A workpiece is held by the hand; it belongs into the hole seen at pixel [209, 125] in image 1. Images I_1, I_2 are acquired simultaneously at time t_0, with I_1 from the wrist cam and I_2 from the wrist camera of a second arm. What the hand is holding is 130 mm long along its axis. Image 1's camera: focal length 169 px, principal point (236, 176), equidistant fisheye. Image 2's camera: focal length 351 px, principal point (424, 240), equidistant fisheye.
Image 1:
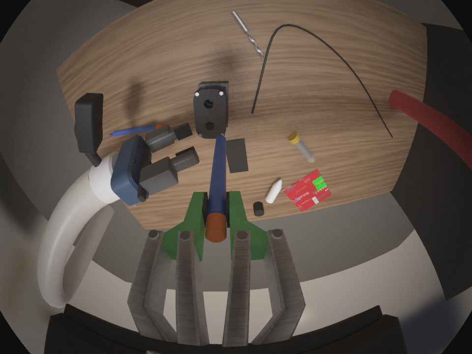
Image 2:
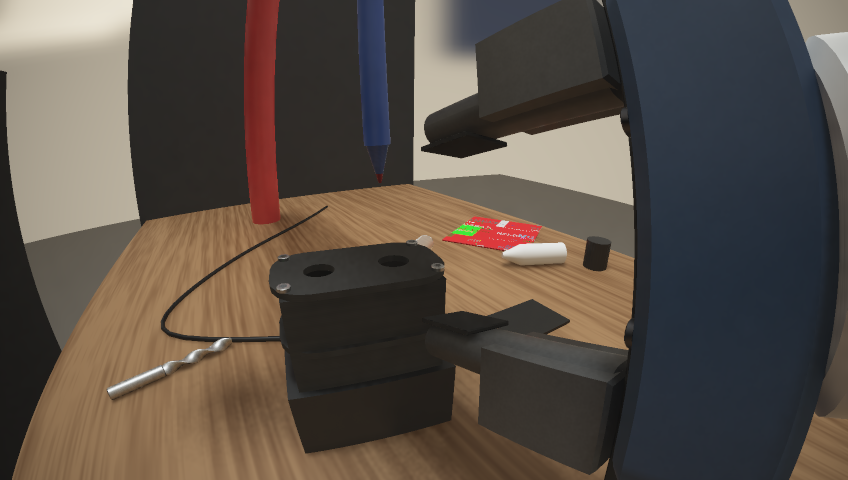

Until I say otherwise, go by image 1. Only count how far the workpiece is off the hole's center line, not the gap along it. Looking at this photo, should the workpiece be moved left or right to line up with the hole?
It should be moved left.
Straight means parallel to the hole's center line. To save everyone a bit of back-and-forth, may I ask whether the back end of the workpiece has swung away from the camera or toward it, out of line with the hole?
Toward
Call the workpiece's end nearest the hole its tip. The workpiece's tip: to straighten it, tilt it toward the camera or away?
Toward, by 3°.
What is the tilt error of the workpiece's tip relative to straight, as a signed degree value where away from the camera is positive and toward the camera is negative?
+3°
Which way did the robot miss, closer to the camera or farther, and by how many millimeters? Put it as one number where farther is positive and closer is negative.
-4.3 mm
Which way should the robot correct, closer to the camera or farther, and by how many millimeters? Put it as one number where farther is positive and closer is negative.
+4.3 mm
